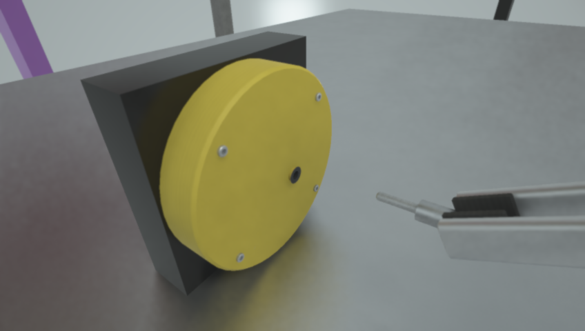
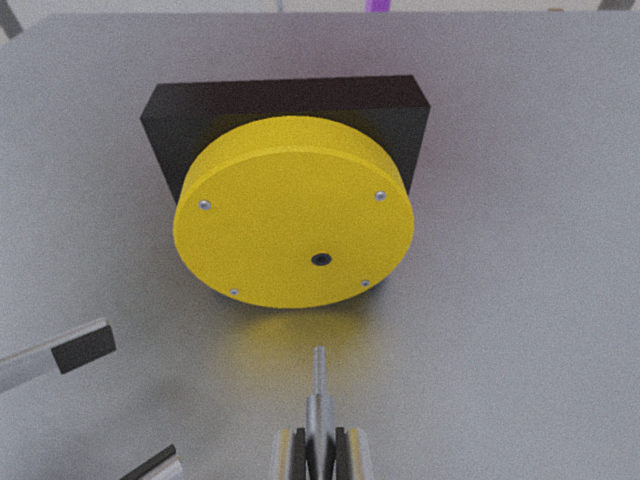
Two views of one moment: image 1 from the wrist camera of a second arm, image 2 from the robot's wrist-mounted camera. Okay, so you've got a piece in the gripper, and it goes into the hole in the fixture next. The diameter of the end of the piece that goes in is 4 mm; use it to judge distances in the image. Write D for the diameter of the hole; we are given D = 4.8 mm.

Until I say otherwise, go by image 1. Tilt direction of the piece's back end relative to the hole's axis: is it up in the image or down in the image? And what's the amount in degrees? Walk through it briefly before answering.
Leading end at (377, 195)
20 mm back along its center line: (424, 211)
If it were straight, that would be at (424, 213)
The difference has a component of 1.4 px up in the image
At about 2.51 px/mm, that's 1.4 / 2.51 = 0.6 mm
Its back end leans asin(0.6 / 20) = 2° that way, so its leading end points down in the image
Final answer: 2° up
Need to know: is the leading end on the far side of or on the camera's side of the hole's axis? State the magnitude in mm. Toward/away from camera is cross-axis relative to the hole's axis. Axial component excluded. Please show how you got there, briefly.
Image 1: leading end at (377, 195), hole at (295, 175)
Image 2: leading end at (319, 347), hole at (321, 259)
Let g be the gap along the axis, d the offset away from image 1's camera, and s the offset downward in image 1
s ≈ -5.3 mm
In image 1 it looks 36.1 mm out along the axis: 0.87 g + 0.49 d + 0.01 s = 36.1
In image 2 it looks -3.8 mm across the axis (right is positive): 0.72 d - 0.69 s = -3.8
Solving: g = 47.4 mm, d = -10.4 mm
Final answer: 10.4 mm to the camera's side
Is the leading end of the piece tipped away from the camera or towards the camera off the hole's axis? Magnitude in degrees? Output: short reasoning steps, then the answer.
If it were straight, the piece would be seen about 76° from end-on
It's seen about 69° from end-on
Its back end leans 76 - 69 = 7° towards the camera, so its leading end points away from the camera
Final answer: 7° away
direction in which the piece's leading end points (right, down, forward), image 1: [-0.76, -0.26, 0.59]
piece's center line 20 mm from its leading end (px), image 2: (320, 406)
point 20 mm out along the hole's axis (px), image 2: (325, 296)
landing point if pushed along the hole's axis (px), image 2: (311, 245)
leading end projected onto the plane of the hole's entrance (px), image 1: (290, 162)
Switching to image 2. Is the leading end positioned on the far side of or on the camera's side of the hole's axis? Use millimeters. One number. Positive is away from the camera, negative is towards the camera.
-10.9
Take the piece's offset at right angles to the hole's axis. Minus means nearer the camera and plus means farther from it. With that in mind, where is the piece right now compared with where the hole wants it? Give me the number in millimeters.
-10.9 mm
